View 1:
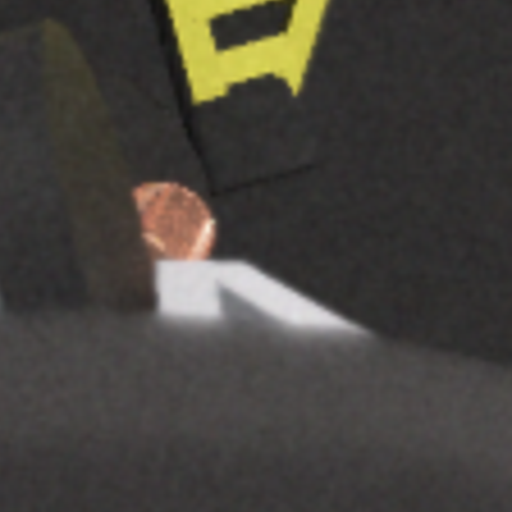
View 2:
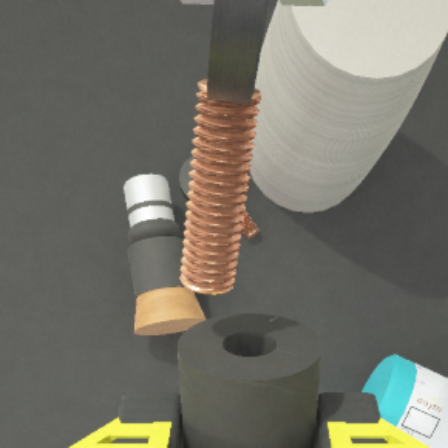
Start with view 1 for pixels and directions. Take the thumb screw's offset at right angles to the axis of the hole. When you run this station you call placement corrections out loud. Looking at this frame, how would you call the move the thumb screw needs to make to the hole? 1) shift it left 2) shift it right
1
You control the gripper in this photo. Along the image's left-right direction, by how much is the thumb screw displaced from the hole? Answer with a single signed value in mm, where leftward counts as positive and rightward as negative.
-6.6 mm
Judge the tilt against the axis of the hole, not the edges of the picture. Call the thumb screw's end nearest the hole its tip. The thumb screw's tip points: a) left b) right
b
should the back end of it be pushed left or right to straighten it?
right
